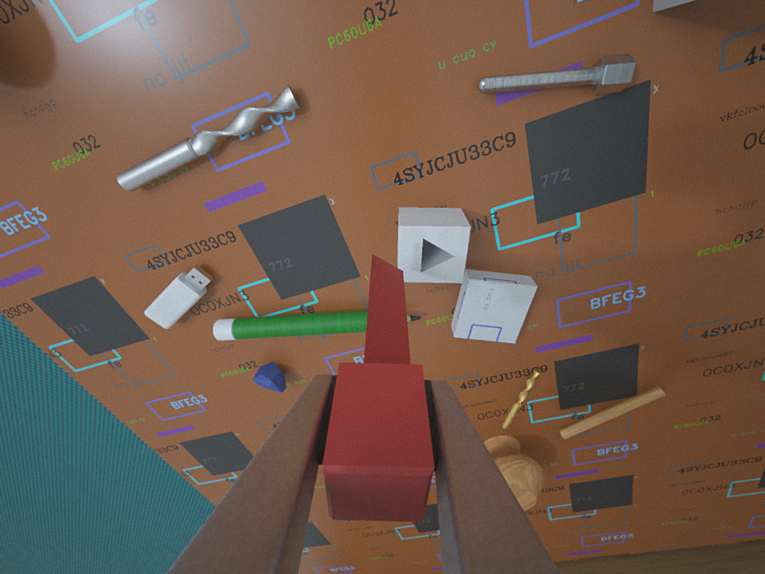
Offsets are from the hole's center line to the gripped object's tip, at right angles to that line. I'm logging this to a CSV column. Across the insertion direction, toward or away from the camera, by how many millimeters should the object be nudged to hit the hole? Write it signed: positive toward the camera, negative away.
-7.9

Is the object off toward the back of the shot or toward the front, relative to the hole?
Toward the front

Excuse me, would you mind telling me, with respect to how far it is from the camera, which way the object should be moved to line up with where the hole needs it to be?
Farther from the camera

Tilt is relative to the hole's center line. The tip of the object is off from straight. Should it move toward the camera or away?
away

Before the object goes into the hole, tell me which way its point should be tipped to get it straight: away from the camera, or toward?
Away

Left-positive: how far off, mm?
23.6 mm

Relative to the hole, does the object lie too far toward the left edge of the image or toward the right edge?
It lies too far toward the left edge.

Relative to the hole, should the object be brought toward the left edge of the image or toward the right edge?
It should be brought toward the right edge.
